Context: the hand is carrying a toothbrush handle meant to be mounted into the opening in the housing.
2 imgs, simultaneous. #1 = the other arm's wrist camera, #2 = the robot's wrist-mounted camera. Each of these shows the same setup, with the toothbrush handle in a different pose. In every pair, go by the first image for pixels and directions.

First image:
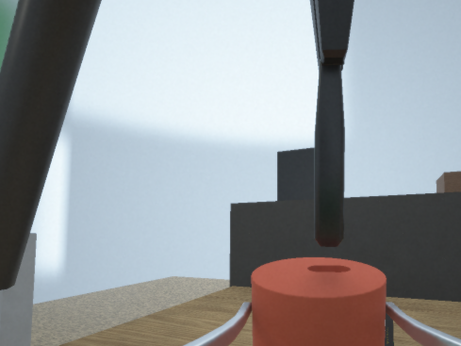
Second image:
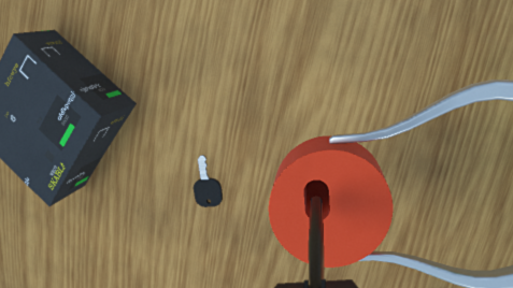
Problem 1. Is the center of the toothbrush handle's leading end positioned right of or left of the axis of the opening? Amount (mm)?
0.0 mm
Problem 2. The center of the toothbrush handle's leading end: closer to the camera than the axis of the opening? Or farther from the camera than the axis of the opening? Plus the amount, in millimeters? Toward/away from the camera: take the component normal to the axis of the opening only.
0.0 mm
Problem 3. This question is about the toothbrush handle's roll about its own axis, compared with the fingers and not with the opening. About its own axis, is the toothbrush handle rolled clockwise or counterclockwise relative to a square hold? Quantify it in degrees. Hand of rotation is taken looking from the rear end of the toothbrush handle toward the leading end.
0°
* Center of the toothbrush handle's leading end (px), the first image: (328, 246)

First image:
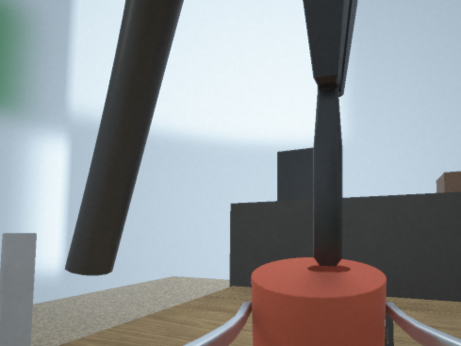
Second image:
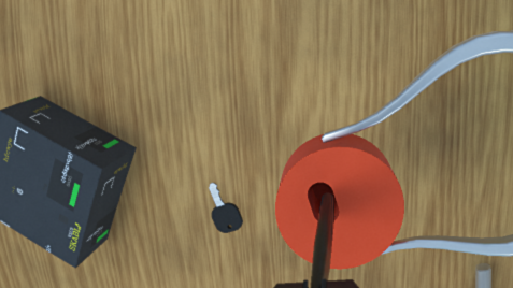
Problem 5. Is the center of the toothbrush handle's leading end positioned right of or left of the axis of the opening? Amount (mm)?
0.5 mm left
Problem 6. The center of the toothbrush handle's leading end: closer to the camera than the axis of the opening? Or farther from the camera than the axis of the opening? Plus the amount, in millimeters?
2.5 mm closer
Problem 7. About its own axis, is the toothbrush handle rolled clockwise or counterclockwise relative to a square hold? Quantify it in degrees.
0°
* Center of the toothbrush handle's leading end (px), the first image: (327, 265)

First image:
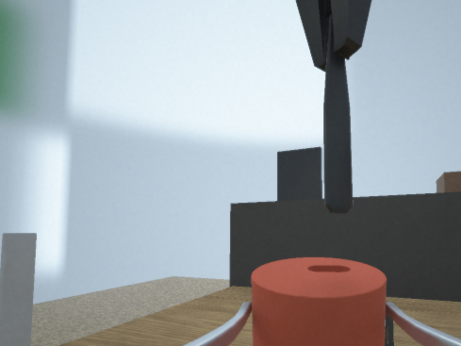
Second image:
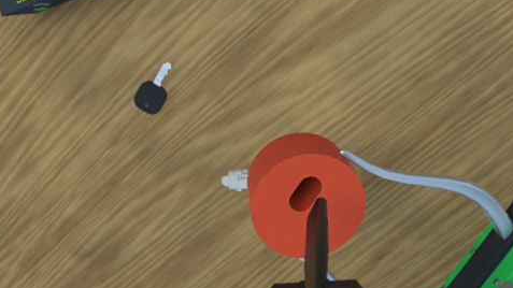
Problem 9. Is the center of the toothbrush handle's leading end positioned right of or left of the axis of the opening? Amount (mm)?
4.8 mm right
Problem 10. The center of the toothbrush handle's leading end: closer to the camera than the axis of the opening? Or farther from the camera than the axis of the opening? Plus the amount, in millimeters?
2.8 mm farther
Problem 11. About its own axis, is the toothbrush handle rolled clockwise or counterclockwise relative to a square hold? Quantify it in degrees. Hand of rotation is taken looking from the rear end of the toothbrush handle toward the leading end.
28° clockwise
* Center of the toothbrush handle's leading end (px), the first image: (338, 212)
